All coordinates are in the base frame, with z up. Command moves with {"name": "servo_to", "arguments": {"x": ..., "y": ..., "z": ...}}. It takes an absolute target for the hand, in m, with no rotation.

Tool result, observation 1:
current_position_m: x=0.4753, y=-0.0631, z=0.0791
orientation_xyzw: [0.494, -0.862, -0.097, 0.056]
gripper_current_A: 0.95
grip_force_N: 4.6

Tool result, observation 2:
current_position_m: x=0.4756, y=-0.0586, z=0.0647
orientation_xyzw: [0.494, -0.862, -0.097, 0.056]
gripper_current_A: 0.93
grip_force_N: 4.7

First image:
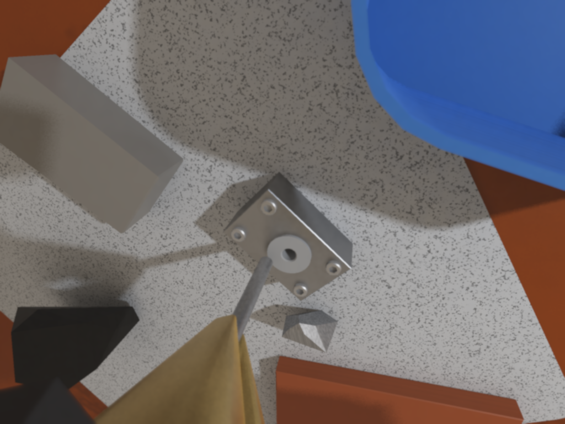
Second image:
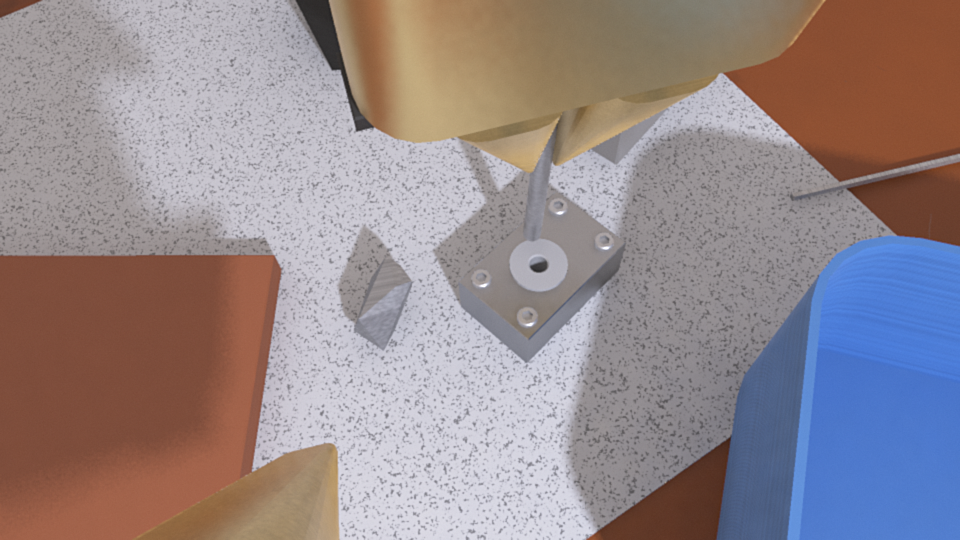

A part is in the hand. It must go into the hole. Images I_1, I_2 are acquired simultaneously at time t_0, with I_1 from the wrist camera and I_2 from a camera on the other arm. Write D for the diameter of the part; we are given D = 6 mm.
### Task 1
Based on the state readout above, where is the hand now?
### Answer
x=0.4756, y=-0.0586, z=0.0647

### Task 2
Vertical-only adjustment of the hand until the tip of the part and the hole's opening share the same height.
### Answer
{"name": "servo_to", "arguments": {"x": 0.4756, "y": -0.0586, "z": 0.0609}}

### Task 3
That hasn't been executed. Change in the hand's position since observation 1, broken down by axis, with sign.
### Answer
x=0.0003, y=0.0045, z=-0.0144
